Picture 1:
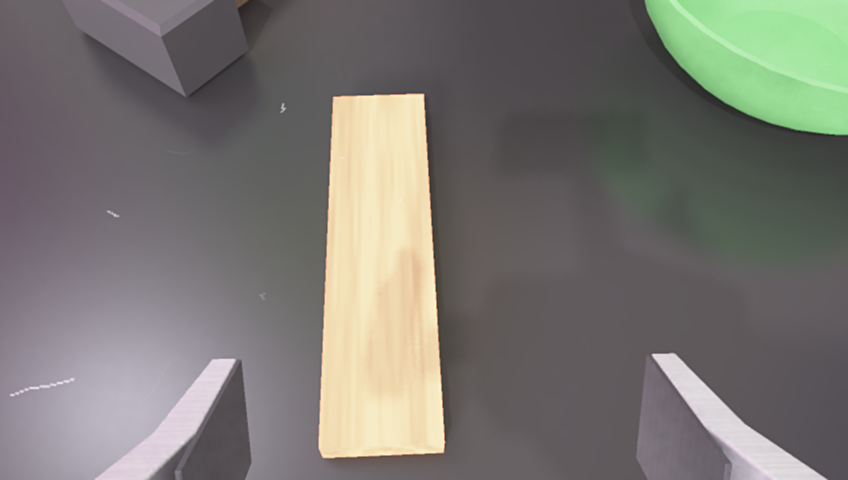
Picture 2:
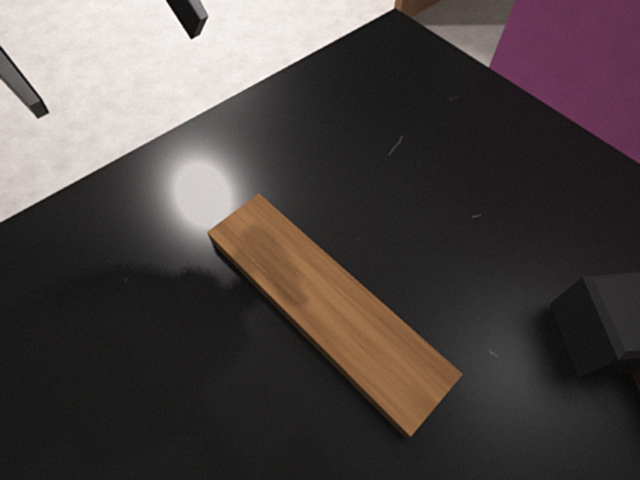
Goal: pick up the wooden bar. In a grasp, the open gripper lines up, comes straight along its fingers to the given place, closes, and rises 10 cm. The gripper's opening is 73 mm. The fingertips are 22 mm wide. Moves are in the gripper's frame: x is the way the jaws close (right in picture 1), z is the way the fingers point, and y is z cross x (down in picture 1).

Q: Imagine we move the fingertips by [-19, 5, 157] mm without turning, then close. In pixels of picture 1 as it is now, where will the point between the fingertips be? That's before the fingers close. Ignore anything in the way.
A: [381, 216]

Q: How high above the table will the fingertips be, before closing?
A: 15 mm

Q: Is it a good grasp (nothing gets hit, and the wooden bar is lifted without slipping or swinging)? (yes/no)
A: yes

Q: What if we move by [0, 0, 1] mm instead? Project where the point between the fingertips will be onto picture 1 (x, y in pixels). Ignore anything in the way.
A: [444, 406]

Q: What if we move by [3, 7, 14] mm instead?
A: [457, 400]
